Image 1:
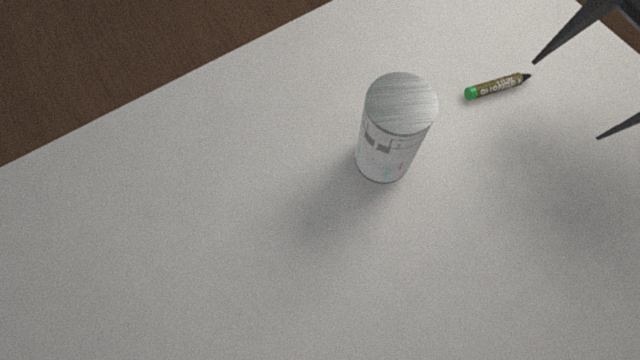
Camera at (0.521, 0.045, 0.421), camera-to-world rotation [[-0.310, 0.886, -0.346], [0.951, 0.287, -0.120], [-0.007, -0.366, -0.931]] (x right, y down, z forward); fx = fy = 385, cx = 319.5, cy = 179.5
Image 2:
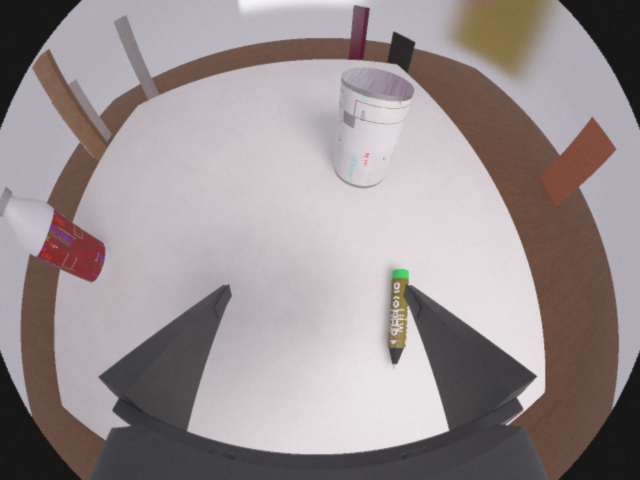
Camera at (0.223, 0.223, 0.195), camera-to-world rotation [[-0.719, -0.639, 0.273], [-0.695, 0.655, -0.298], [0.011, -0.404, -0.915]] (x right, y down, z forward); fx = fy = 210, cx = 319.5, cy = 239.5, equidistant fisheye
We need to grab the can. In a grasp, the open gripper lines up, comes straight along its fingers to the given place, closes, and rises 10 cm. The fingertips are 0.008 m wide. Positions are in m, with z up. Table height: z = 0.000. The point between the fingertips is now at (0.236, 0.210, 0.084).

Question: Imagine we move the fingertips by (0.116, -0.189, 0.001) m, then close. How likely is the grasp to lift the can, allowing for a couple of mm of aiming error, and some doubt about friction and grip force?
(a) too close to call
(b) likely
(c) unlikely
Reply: b

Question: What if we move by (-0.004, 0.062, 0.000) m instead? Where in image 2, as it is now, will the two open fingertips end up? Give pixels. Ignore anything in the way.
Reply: (169, 358) and (333, 380)

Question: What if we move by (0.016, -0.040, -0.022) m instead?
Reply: (271, 240) and (406, 240)

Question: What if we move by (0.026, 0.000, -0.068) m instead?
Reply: (242, 283) and (352, 285)

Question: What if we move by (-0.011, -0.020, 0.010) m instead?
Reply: (264, 276) and (444, 272)
